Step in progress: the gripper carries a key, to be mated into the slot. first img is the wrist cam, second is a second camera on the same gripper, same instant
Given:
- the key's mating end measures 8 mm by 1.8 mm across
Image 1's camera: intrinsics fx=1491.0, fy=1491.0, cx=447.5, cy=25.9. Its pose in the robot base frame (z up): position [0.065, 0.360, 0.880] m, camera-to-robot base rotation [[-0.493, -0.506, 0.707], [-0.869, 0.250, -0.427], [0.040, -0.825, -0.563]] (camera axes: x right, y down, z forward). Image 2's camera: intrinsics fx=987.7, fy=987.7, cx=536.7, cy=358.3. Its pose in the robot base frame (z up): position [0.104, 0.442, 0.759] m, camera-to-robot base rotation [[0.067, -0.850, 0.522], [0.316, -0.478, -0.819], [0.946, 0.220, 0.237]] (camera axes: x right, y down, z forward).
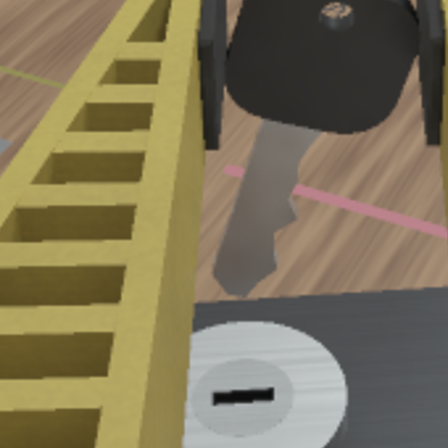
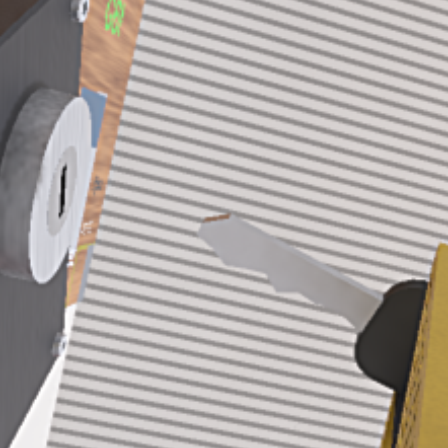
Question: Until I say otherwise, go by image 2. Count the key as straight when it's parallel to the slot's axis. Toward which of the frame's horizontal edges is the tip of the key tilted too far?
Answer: Toward the top edge

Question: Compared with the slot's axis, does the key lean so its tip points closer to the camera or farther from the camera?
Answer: Closer

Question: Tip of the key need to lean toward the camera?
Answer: No

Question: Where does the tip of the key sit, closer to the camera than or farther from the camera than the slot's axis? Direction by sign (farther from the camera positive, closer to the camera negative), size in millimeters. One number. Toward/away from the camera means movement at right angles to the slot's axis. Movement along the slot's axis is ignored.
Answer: 0

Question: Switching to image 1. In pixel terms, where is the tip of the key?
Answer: (237,290)

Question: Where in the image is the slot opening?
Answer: (243,396)

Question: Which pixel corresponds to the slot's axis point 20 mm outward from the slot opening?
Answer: (237,291)

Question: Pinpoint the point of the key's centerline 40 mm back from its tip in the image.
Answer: (321,53)

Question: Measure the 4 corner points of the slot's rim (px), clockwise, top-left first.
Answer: (211,392), (274,387), (274,401), (211,405)

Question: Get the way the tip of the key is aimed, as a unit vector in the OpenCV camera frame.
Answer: [-0.32, 0.78, 0.54]

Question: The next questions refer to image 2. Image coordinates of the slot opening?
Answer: (62,191)

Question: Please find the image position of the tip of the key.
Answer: (200,225)

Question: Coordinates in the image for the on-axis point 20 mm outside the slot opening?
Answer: (199,224)

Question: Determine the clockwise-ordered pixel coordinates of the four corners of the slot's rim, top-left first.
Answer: (66,162), (63,211), (58,219), (61,170)

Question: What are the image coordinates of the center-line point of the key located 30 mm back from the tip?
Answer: (371,316)

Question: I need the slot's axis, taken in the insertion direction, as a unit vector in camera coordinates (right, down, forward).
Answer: [-0.95, -0.22, -0.24]

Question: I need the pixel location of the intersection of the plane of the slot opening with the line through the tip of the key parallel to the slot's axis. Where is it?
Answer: (61,191)

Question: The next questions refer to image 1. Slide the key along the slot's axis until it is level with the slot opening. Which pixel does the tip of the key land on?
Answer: (242,398)

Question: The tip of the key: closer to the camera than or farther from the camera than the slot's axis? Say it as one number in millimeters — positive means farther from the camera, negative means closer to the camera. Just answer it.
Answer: 0
